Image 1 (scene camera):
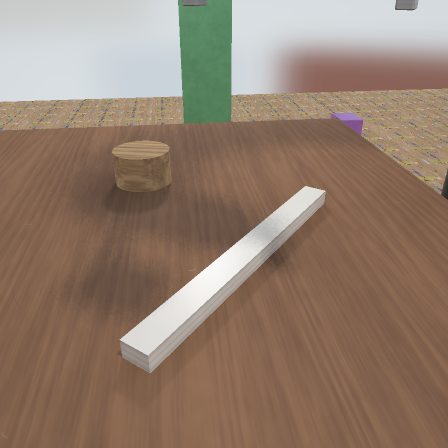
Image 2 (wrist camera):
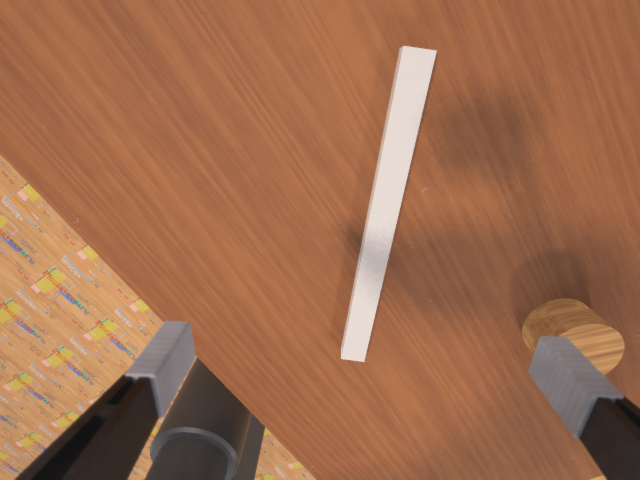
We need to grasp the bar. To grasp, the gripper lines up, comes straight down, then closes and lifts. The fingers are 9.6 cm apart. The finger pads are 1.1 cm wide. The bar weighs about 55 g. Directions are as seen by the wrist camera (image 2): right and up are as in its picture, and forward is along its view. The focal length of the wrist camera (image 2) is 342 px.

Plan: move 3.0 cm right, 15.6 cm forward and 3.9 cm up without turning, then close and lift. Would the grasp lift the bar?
Yes
